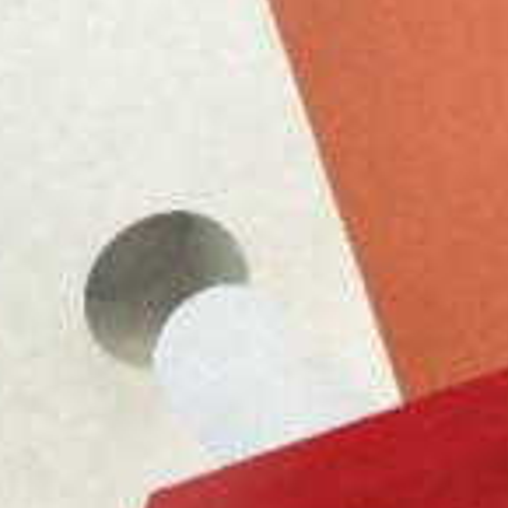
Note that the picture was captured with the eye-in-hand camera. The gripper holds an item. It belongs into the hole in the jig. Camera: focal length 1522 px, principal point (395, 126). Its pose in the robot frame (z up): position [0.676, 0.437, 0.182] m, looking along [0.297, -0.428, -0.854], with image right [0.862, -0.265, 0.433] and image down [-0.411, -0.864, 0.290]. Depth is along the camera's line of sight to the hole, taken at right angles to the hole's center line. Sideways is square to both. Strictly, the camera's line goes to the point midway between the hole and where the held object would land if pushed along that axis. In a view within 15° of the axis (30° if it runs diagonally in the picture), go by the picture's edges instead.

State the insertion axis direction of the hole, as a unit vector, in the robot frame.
[0.00, 0.00, -1.00]

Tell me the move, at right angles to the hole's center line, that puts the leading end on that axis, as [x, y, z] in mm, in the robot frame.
[-1.1, 2.8, 0.0]

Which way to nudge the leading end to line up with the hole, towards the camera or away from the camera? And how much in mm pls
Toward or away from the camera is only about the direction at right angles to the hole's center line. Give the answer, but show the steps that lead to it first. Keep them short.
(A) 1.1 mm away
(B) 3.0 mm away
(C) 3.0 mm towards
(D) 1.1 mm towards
Leading end at (221, 350), hole at (168, 291)
Gap along the axis ≈ 5.0 mm
Pushed straight in, it lands at (196, 319)
Its miss has a component of 39.4 px away from the camera
Scale that way ≈ 13.09 px/mm
Offset = 39.4 / 13.09 = 3.0 mm
So: C

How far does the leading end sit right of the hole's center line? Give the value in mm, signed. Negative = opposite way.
0.3

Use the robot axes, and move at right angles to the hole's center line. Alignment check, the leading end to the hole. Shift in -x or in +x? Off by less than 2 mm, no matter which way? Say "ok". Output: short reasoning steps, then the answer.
Move right ≈ -0.3 mm, along [0.97, 0.25, 0.00]
Move away from the camera ≈ -3.0 mm, along [0.25, -0.97, 0.00]
x: -0.3 × 0.97 + -3.0 × 0.25 = -1.0 mm
So: ok

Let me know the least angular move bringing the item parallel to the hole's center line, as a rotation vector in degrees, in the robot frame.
[0, -1, 0]

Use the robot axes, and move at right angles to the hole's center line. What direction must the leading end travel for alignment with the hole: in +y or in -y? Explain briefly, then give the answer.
Move right ≈ -0.3 mm, along [0.97, 0.25, 0.00]
Move away from the camera ≈ -3.0 mm, along [0.25, -0.97, 0.00]
y: -0.3 × 0.25 + -3.0 × -0.97 = 2.8 mm
So: +y
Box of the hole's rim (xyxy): [83, 211, 248, 369]
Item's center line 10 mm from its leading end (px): (282, 419)
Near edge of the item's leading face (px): (183, 303)
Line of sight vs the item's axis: 32°
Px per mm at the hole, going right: 15.5
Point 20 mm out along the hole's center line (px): (280, 432)
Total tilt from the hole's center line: 1°
